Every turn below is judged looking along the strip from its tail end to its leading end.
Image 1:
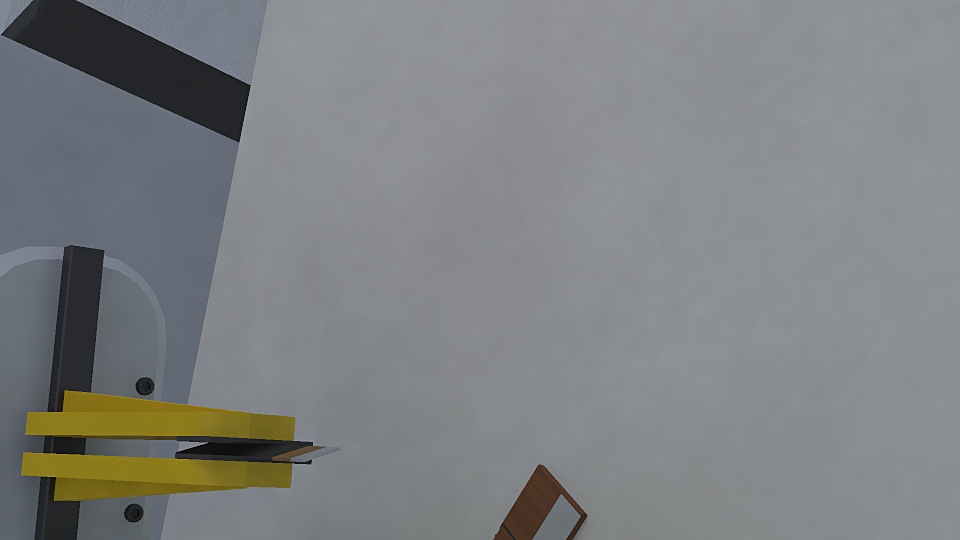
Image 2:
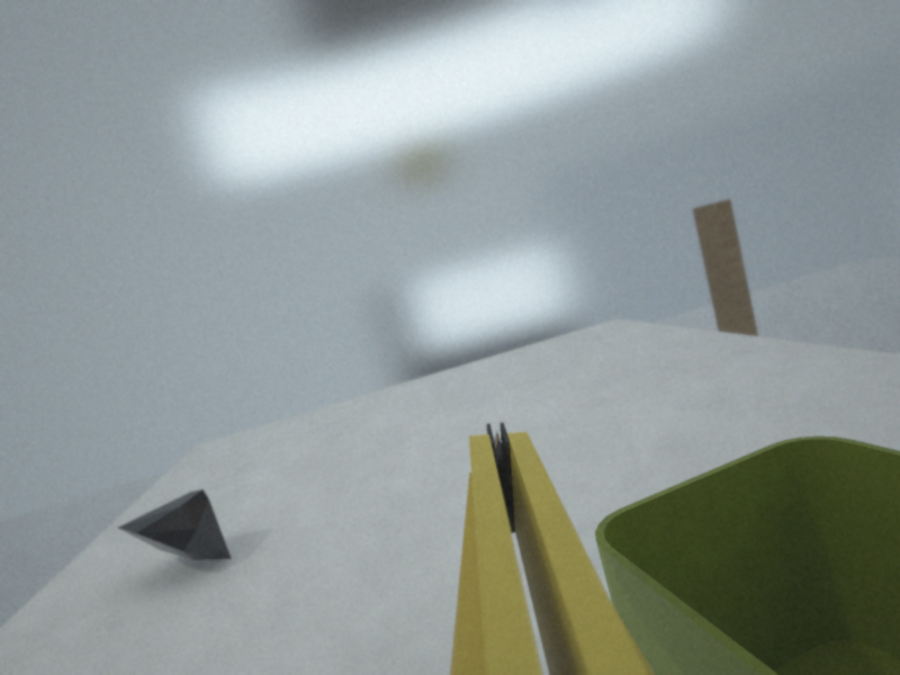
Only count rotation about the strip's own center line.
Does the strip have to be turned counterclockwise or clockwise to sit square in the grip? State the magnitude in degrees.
Counterclockwise, 17 degrees
